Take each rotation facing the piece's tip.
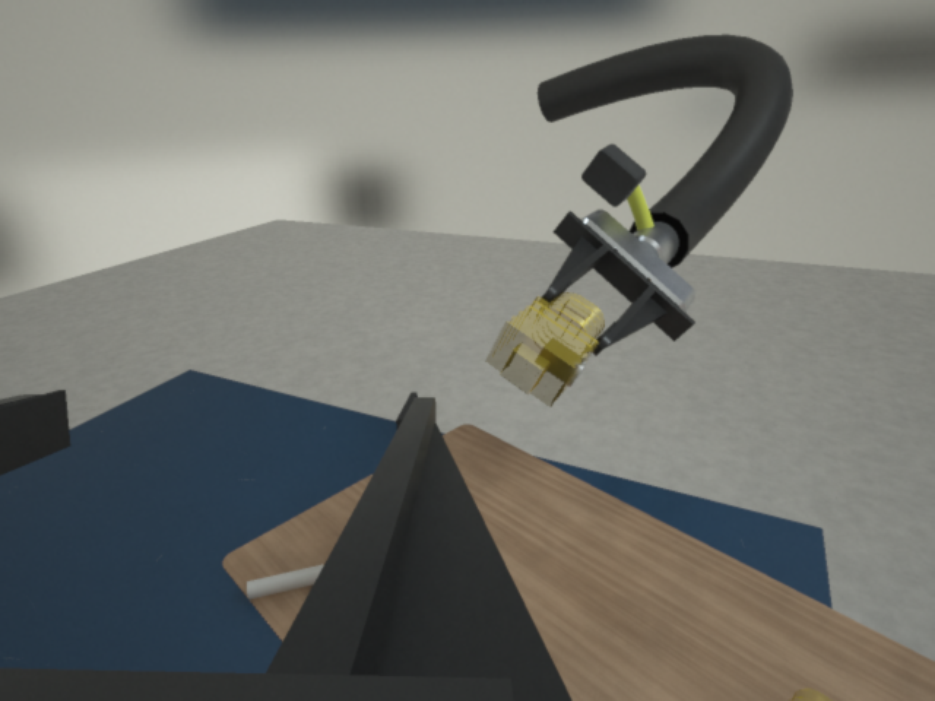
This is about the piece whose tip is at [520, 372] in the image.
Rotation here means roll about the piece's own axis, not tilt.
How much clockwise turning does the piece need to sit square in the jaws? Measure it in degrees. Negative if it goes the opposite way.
11
